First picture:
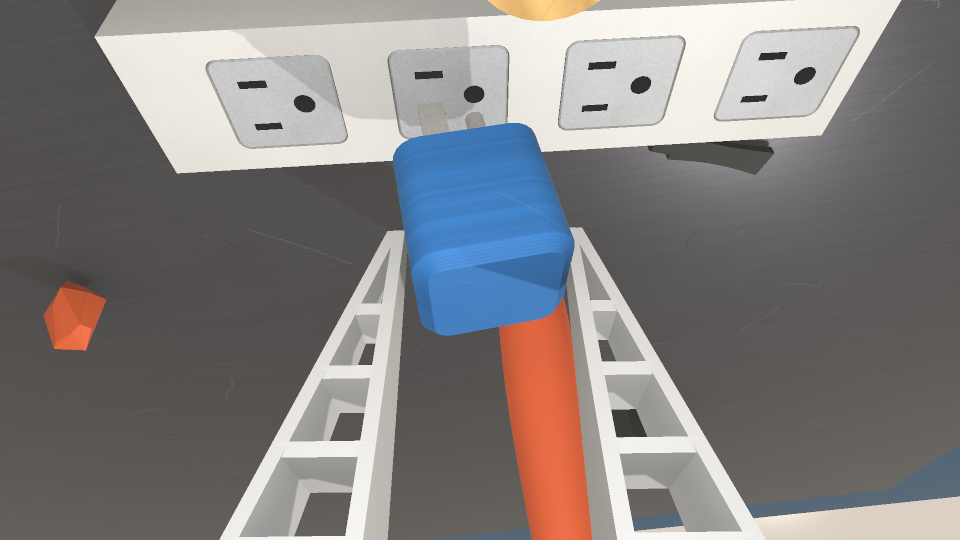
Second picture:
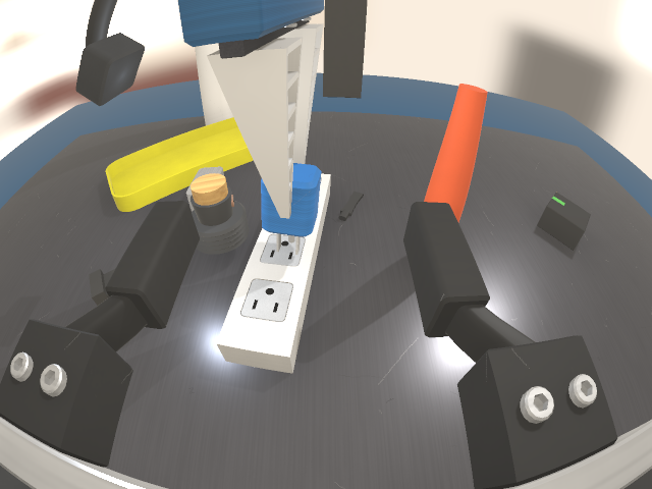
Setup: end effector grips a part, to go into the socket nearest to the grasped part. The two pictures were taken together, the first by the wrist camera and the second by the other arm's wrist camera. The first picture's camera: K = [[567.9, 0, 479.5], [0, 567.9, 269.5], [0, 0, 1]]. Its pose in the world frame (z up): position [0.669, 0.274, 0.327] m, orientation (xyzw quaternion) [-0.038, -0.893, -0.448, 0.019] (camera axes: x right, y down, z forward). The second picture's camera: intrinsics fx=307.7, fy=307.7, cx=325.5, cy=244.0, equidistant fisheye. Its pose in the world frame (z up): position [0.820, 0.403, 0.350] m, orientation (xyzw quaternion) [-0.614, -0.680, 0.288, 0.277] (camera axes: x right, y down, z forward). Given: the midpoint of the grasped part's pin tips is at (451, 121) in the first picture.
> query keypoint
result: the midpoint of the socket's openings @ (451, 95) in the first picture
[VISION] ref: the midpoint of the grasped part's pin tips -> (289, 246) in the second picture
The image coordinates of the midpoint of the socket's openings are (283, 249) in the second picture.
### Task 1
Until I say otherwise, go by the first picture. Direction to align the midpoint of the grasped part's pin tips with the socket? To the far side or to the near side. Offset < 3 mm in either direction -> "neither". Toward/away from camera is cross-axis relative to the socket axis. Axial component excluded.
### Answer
Near side
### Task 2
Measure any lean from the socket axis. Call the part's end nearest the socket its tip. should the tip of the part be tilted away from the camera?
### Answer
yes
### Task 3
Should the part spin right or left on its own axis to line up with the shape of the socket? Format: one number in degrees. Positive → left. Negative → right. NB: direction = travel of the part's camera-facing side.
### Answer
0
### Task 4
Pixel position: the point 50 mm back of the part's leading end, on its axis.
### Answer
(492, 281)
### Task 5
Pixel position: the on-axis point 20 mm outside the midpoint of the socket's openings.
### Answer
(454, 148)
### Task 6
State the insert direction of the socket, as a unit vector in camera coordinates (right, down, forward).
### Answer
[-0.07, -0.80, 0.60]
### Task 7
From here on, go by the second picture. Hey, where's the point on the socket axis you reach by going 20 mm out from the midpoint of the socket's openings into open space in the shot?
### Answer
(281, 226)
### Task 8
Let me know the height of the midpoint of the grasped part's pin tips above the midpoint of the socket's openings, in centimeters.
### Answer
0.4 cm
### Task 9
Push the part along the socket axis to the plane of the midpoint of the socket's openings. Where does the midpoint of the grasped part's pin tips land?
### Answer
(290, 250)
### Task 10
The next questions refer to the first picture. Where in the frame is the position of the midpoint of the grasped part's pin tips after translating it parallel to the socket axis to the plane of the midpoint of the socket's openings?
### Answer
(450, 111)
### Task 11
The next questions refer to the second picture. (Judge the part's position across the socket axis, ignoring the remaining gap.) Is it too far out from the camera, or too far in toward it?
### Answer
Too far in toward the camera, 2 mm.
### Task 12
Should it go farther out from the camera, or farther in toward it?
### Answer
Farther out from the camera, 2 mm.
